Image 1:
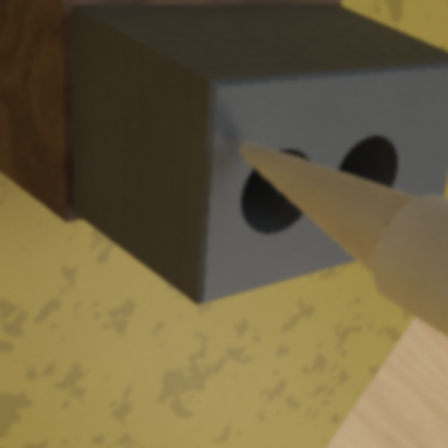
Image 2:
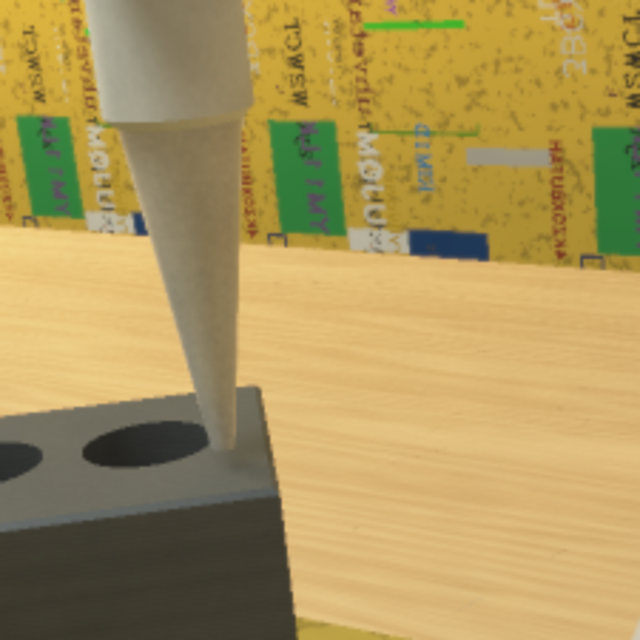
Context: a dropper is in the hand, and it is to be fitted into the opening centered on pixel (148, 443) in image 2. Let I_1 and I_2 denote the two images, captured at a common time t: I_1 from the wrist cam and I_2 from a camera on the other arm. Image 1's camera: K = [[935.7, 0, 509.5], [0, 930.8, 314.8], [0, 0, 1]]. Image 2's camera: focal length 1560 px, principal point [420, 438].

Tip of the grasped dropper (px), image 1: [246, 148]
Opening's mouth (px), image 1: [279, 192]
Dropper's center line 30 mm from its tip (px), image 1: [398, 238]
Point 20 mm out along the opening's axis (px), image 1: [371, 247]
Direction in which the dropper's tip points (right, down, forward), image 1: [-0.75, -0.45, 0.49]
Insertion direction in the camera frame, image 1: [-0.75, -0.45, 0.49]
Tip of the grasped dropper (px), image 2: [223, 447]
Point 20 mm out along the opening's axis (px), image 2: [119, 255]
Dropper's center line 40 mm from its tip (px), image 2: [168, 32]
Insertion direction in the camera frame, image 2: [0.08, 0.94, 0.34]
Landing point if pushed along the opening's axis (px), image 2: [225, 461]
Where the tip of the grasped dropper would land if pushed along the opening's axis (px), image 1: [239, 144]
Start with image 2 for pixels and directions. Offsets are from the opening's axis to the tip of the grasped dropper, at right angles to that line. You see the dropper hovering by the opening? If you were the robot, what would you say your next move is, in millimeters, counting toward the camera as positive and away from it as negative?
-8.7 mm
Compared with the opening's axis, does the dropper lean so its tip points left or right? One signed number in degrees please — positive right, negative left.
0
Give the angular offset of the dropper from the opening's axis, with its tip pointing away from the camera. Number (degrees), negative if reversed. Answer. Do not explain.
0
